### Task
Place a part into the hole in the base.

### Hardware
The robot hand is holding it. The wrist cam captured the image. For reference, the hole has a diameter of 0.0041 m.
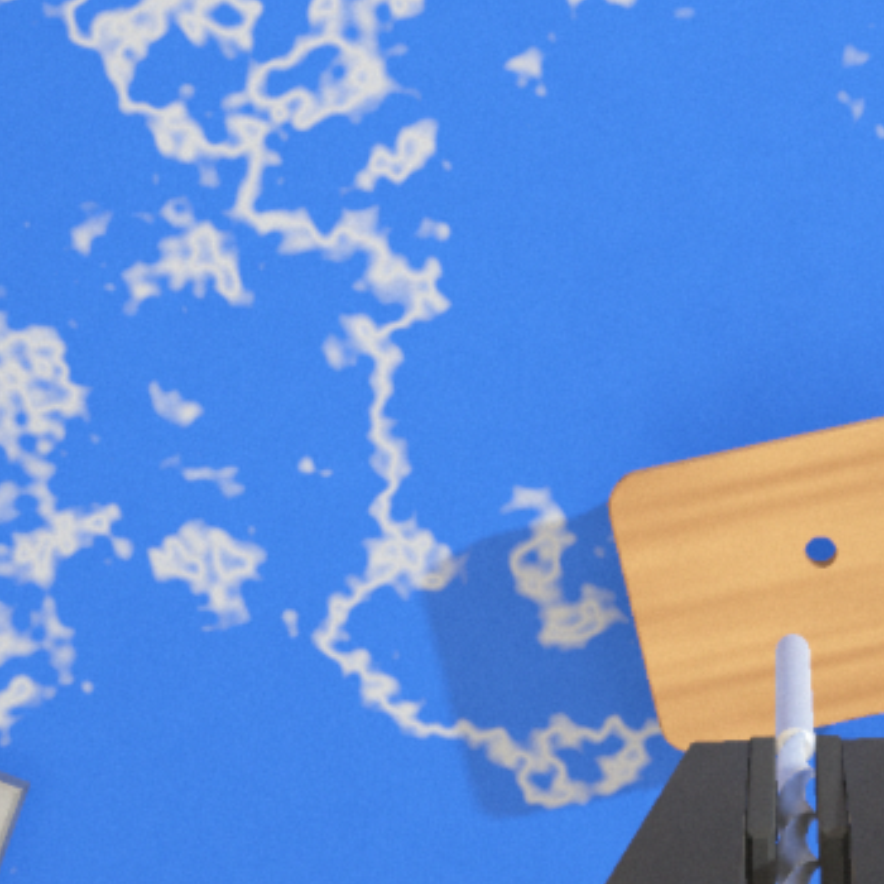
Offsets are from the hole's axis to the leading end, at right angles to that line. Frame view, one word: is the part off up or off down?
up
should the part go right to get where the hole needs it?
yes
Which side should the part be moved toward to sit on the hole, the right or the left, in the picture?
right
